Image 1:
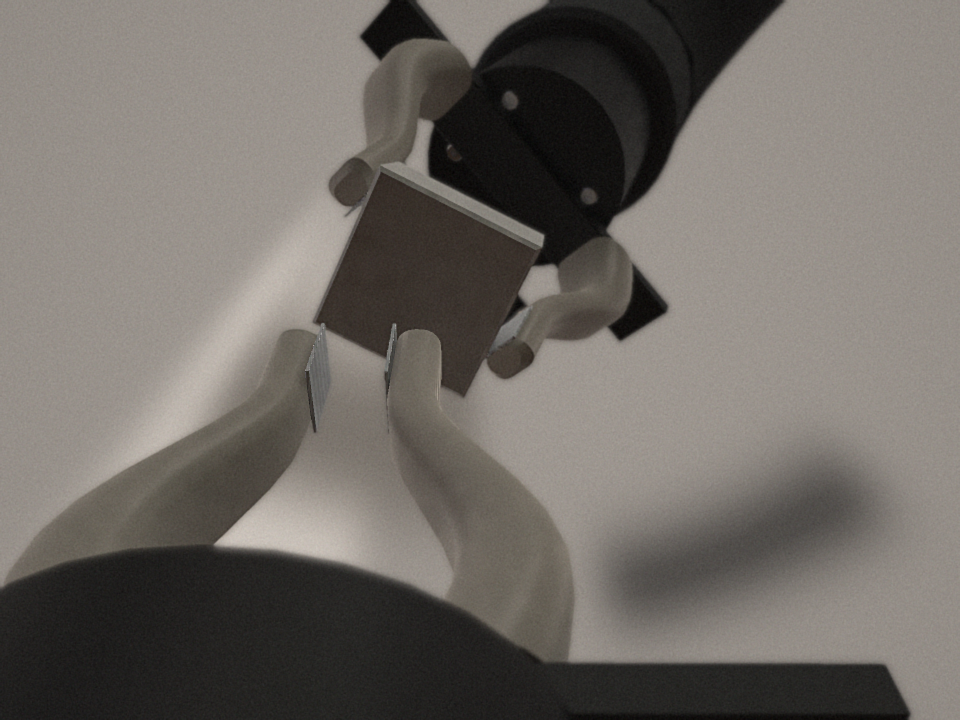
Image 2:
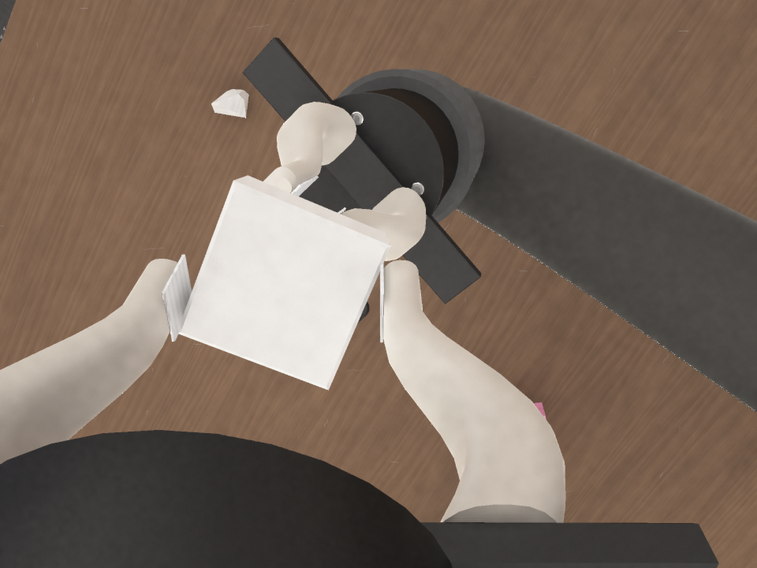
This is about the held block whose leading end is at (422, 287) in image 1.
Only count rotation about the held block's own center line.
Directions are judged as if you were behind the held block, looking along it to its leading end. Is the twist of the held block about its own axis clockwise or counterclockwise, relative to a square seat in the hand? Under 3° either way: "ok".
clockwise
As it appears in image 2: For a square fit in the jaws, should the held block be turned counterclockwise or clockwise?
counterclockwise
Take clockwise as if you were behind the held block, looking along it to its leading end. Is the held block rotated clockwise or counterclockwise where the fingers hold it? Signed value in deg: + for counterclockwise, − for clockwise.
-22.7
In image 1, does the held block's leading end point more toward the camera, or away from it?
toward
